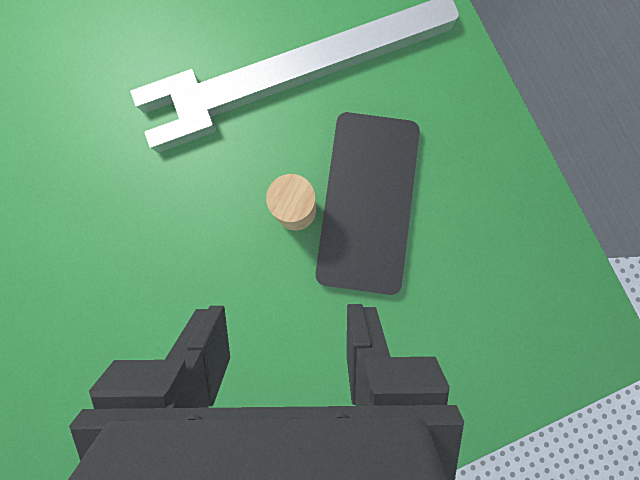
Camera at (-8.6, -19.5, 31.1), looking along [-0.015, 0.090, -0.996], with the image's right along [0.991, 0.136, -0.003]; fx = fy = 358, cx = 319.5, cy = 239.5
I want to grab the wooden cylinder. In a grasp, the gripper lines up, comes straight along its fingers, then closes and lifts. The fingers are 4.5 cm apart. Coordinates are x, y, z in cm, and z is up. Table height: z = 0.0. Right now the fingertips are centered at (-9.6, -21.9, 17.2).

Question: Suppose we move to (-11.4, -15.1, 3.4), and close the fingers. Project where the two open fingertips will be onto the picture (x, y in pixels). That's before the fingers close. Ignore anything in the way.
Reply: (263, 211) and (321, 210)

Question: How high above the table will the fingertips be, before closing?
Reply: 3.4 cm

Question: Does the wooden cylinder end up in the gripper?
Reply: Yes.

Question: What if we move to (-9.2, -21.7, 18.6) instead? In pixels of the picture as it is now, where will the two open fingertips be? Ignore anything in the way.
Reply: (229, 334) and (361, 332)

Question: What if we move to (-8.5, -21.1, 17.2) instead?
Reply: (259, 315) and (377, 313)

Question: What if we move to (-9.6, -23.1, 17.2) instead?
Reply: (223, 363) and (342, 362)

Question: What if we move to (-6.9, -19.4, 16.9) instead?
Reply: (307, 277) and (422, 276)

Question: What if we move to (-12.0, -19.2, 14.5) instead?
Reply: (200, 256) and (297, 255)

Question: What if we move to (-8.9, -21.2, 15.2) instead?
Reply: (257, 311) and (360, 310)

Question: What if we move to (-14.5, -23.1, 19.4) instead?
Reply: (52, 361) and (193, 360)

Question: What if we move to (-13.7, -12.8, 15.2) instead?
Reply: (182, 112) and (280, 111)
